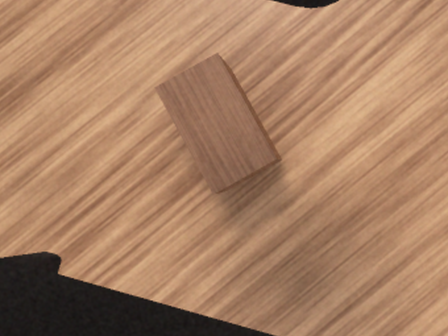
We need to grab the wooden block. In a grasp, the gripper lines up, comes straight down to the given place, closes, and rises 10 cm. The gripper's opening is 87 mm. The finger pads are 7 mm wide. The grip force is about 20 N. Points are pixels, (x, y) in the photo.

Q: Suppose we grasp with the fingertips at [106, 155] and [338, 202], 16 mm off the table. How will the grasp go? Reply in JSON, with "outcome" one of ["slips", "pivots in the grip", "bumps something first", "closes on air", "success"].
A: {"outcome": "slips"}
